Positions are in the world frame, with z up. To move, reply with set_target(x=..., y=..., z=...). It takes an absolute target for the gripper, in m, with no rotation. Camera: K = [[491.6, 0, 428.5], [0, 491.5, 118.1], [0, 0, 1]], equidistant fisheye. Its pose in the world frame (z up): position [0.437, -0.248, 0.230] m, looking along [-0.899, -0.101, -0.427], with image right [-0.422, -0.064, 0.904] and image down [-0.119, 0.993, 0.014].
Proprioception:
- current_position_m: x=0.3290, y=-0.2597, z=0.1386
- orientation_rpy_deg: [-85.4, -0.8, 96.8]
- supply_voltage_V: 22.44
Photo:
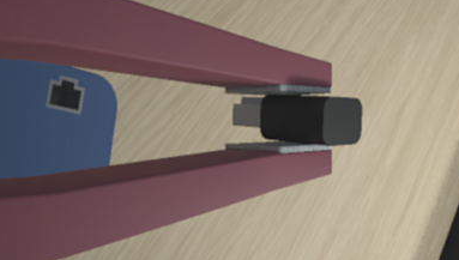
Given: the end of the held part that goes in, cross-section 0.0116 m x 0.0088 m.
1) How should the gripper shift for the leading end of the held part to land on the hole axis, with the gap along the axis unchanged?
set_target(x=0.3664, y=-0.2605, z=0.1386)
